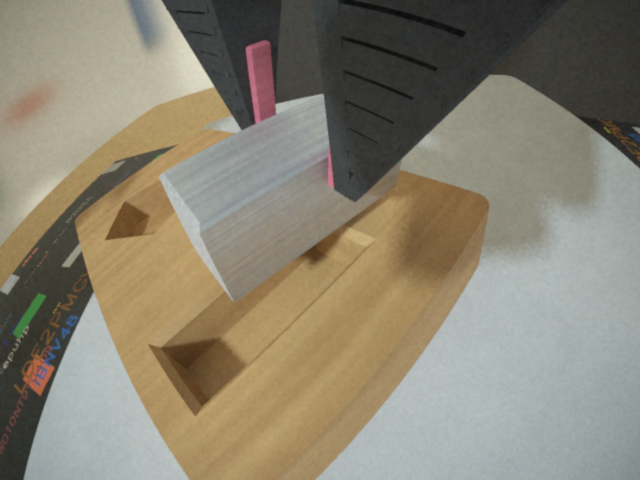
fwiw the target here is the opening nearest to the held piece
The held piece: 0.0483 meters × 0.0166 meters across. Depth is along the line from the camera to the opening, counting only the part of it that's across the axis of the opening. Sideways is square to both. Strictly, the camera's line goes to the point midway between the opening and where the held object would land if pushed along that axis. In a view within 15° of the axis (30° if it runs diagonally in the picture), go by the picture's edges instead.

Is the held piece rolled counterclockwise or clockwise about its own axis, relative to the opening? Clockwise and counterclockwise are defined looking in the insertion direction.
Clockwise
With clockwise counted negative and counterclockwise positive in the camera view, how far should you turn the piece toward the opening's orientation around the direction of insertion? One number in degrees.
+7°
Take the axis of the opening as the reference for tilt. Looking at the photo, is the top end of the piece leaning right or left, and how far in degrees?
Right, 7°
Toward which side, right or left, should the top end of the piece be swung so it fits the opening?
left
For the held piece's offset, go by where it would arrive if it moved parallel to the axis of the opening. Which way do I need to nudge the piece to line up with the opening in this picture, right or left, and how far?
Left, 16 mm
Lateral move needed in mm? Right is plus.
-16 mm
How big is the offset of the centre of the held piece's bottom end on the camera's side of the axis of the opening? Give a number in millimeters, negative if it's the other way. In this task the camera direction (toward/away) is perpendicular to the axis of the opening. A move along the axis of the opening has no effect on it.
-8
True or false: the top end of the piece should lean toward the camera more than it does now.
False
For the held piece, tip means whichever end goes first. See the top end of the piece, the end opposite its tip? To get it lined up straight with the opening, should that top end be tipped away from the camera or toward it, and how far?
Away from the camera, 15 degrees.
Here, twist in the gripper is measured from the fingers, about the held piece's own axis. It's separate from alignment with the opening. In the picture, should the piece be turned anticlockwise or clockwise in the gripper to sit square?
anticlockwise
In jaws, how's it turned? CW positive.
+7°
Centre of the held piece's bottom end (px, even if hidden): (301, 217)
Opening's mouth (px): (258, 294)
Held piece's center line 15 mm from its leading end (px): (298, 169)
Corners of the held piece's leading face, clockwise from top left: (201, 252), (349, 160), (390, 188), (236, 298)
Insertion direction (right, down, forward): [0.21, 0.72, 0.66]
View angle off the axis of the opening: 44°
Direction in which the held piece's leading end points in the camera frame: [-0.01, 0.59, 0.81]
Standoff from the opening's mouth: 9 mm
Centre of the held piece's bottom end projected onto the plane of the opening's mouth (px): (310, 245)
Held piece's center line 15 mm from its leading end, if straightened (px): (283, 162)
